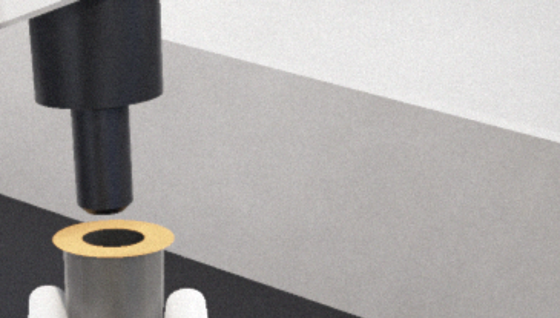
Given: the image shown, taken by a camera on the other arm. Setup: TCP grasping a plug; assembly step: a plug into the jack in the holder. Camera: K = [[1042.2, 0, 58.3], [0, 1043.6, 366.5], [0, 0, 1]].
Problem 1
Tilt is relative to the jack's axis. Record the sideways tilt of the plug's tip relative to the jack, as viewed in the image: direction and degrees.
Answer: Right, 2°
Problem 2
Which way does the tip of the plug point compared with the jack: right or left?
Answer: Right
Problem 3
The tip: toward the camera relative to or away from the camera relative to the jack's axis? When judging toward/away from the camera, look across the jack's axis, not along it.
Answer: Away
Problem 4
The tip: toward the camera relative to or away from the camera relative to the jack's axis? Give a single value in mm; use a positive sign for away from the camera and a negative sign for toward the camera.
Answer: 2.2
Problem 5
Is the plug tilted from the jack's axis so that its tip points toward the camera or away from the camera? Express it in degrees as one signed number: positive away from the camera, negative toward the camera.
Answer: 1
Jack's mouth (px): (113, 237)
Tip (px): (105, 209)
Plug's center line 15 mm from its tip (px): (96, 51)
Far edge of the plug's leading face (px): (105, 203)
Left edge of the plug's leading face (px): (85, 210)
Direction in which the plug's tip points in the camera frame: [0.07, 0.90, 0.43]
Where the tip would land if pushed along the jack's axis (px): (105, 231)
